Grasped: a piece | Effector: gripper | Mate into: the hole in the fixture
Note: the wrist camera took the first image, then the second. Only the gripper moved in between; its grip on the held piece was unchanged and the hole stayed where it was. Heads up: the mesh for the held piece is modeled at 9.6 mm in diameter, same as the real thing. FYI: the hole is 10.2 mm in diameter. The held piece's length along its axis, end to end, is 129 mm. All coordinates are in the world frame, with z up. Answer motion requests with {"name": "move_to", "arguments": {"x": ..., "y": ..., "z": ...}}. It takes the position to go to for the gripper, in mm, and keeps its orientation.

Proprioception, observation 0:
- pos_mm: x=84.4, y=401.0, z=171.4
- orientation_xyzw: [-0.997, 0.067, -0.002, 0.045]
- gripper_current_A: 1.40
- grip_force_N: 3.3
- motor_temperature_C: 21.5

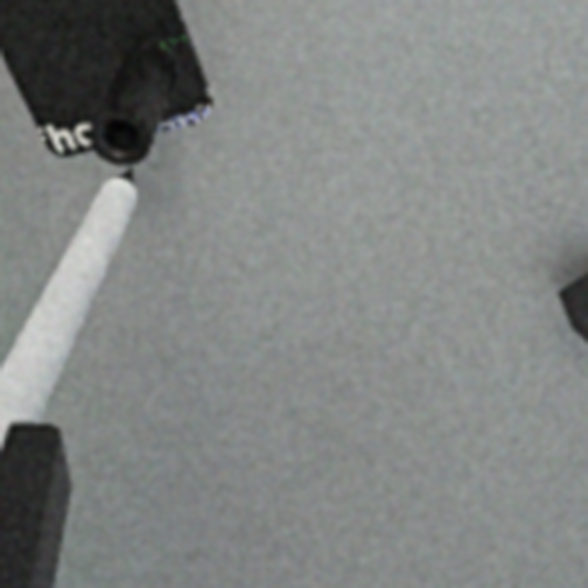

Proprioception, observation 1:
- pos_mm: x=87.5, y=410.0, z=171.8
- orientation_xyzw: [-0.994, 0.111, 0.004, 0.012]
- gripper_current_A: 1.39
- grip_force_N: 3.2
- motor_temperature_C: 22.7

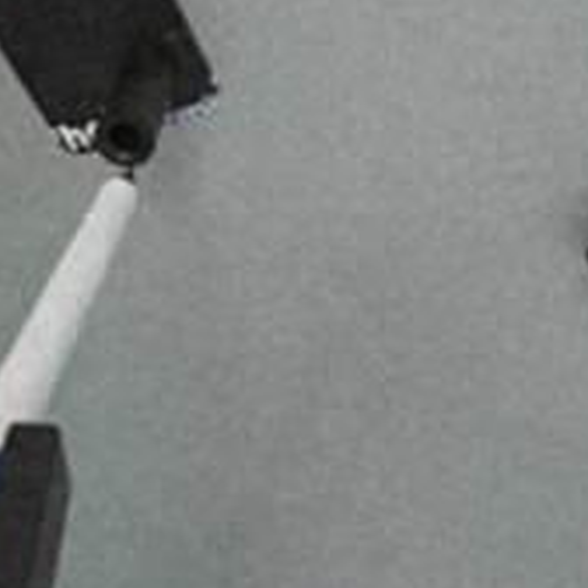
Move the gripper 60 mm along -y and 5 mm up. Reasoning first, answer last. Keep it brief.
Now at x=87.5, y=410.0, z=171.8
Move by x=0.0, y=-60.0, z=5.0
x: 87.5 + 0.0 = 87.5
y: 410.0 - 60.0 = 350.0
z: 171.8 + 5.0 = 176.8
Answer: {"name": "move_to", "arguments": {"x": 87.5, "y": 350.0, "z": 176.8}}

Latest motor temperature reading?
22.7 C
